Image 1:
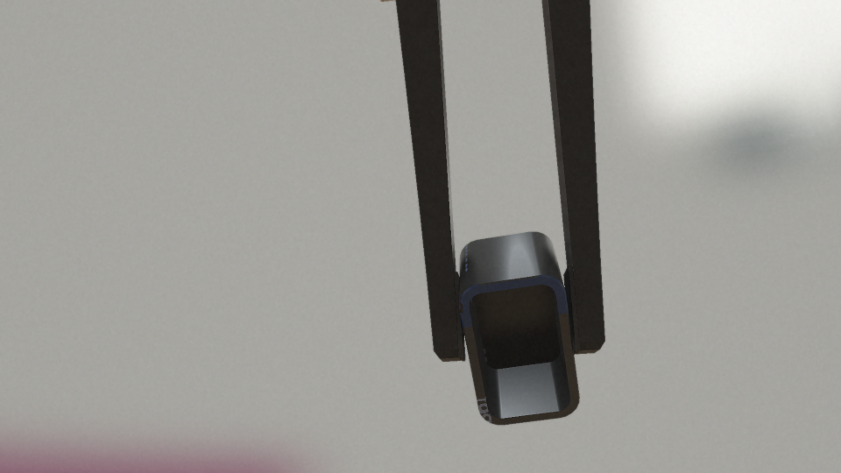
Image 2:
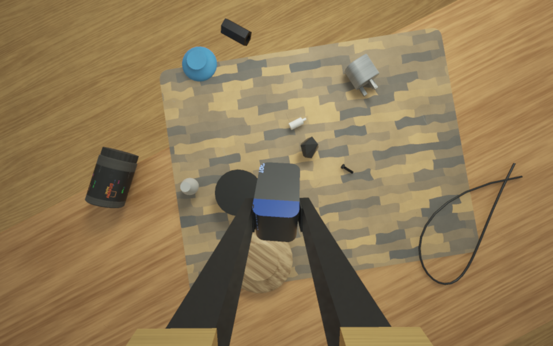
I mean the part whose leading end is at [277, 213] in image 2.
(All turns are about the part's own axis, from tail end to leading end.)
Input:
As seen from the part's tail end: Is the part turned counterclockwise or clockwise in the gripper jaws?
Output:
Clockwise

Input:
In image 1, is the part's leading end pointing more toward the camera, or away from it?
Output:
Toward

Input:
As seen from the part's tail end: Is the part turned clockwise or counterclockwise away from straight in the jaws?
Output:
Clockwise

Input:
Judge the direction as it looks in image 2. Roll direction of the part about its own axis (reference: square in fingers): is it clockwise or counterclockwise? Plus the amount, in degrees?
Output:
Clockwise, 5.1°

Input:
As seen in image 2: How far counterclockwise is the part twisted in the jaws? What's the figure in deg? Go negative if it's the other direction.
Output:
-5.1
